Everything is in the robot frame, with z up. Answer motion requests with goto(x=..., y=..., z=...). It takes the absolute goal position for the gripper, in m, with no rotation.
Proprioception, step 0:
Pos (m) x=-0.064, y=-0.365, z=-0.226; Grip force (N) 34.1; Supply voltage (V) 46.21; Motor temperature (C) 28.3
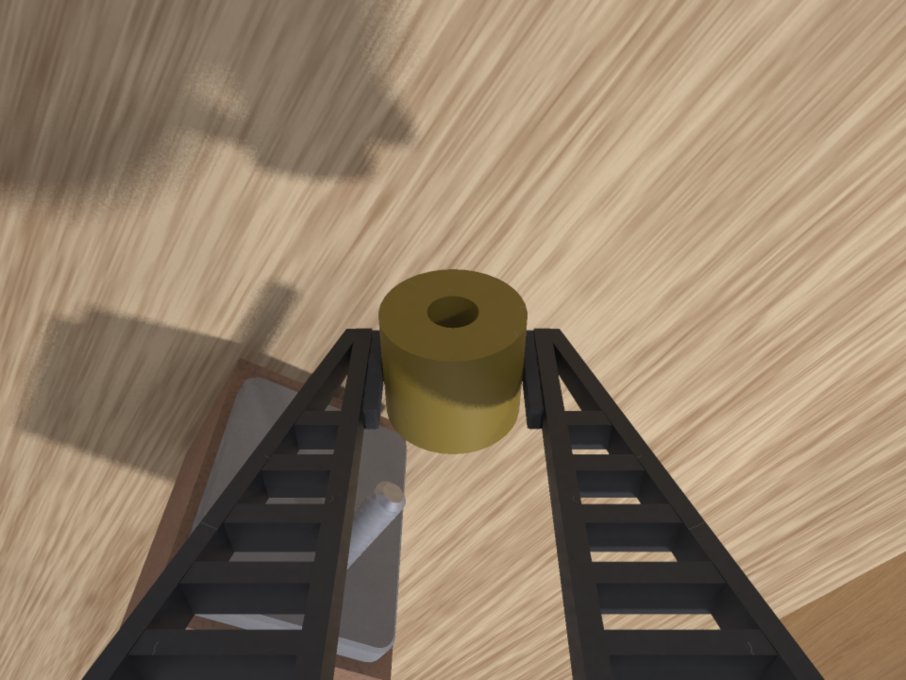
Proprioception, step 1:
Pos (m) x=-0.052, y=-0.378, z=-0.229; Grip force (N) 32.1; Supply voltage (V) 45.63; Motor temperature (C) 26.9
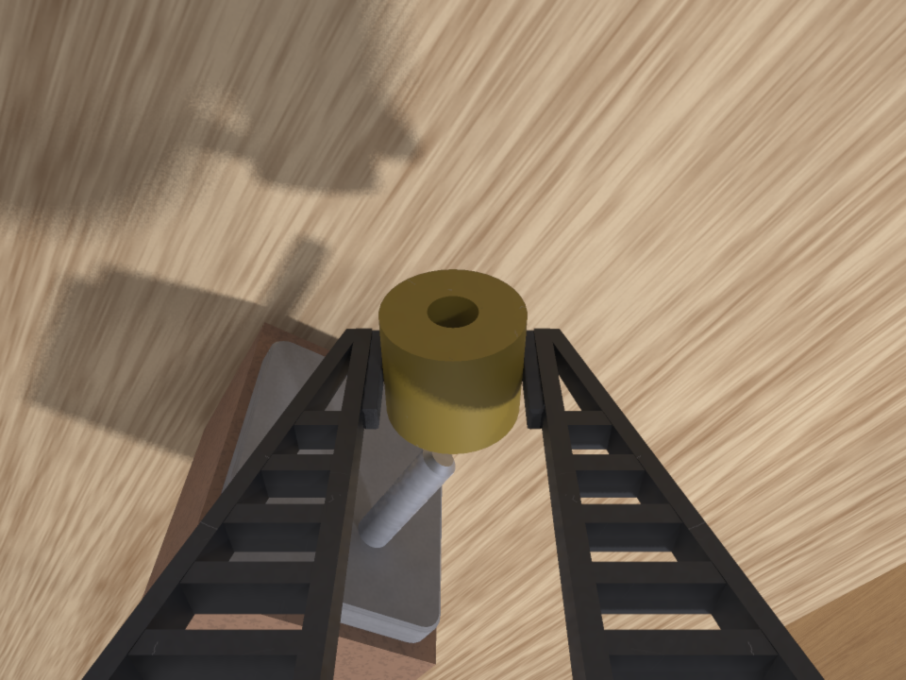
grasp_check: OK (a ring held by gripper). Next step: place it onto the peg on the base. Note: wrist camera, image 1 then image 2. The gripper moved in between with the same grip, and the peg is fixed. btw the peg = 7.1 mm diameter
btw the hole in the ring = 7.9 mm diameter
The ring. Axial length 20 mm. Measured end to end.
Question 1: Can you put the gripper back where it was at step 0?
goto(x=-0.064, y=-0.365, z=-0.226)

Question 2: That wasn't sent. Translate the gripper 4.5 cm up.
goto(x=-0.052, y=-0.378, z=-0.184)
